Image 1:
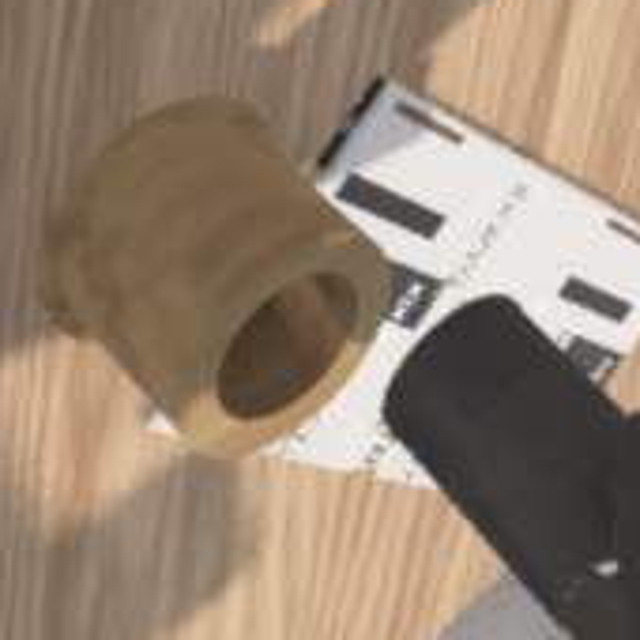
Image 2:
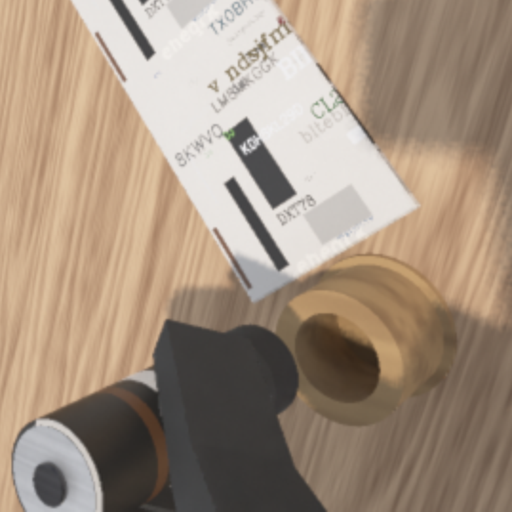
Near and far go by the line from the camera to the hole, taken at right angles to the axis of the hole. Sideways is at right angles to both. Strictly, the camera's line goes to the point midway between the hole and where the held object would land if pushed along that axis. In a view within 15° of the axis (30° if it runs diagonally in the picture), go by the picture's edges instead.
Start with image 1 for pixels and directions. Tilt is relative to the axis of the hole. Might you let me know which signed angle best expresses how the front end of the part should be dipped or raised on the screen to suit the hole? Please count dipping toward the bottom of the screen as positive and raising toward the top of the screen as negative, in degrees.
+4°
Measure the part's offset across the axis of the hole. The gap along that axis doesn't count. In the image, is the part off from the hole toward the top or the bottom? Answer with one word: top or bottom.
top
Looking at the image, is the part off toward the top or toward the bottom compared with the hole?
It's off toward the top of the image.
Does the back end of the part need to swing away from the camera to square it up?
No
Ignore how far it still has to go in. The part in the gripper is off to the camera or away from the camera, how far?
Away from the camera, 3.4 mm.
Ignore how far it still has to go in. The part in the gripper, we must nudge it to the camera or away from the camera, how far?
To the camera, 3.4 mm.
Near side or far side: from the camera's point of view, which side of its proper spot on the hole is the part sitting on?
Far side
